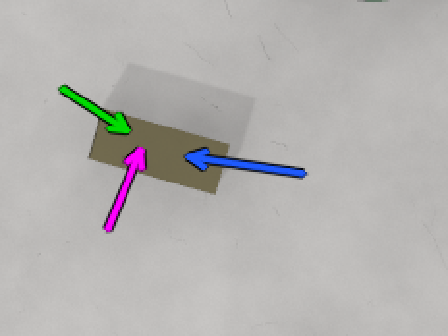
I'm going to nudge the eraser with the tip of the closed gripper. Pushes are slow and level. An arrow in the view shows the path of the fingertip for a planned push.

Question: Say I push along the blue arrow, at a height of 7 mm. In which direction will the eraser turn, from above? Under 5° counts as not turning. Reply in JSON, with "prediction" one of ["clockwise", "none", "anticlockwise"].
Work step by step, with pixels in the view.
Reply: The push goes from (302, 173) to (189, 156).
In the view, it goes mostly left.
The center of mass is at (158, 151).
The push's line passes through the center of mass.
Pushing left, through the center of mass, slides it with almost no turn.
Answer: {"prediction": "none"}
